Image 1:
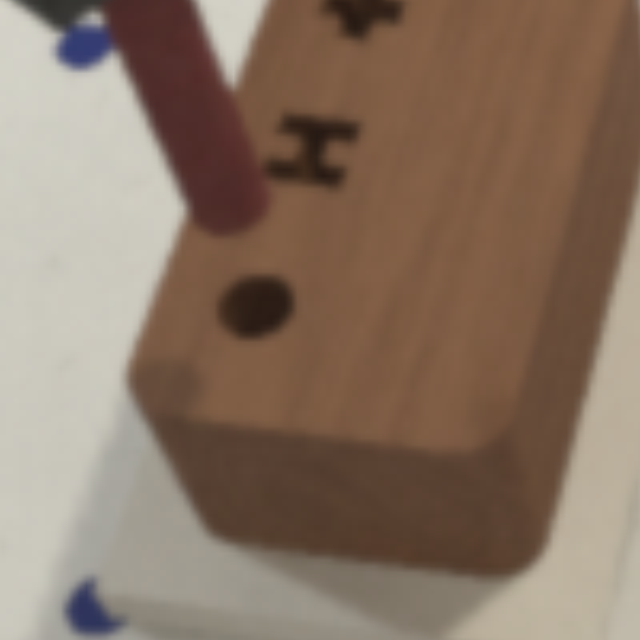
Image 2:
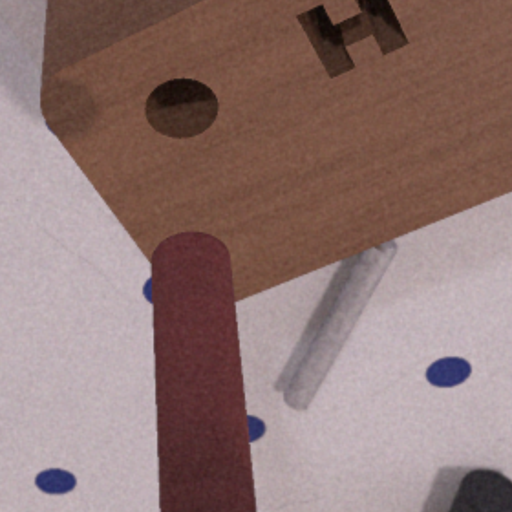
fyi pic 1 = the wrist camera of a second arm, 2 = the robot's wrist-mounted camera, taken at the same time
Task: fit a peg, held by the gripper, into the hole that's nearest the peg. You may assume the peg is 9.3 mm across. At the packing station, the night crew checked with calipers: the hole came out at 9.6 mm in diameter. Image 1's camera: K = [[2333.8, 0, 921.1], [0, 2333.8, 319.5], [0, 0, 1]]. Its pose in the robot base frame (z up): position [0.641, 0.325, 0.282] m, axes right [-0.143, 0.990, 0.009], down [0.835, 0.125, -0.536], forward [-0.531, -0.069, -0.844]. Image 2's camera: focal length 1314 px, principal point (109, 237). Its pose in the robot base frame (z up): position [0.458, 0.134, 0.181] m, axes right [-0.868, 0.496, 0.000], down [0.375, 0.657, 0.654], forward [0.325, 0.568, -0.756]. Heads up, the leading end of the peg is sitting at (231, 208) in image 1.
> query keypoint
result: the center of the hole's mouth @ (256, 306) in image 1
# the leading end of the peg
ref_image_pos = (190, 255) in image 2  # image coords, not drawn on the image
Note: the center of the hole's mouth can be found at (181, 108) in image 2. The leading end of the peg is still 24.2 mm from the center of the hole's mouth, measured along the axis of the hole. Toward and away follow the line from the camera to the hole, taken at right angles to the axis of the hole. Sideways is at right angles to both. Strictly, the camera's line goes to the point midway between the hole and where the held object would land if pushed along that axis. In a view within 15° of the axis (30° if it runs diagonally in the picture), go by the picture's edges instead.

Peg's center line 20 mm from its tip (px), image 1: (186, 99)
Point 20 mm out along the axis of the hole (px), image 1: (215, 212)
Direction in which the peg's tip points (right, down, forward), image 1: [-0.01, 0.54, 0.84]
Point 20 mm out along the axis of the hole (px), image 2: (188, 207)
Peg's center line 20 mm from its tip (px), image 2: (199, 380)
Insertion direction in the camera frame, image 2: [0.00, -0.65, 0.76]
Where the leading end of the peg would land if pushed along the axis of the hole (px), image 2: (181, 133)
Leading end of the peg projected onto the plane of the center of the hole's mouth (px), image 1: (279, 322)
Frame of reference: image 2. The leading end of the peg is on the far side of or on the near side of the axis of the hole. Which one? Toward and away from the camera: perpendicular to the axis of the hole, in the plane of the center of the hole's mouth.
Far side
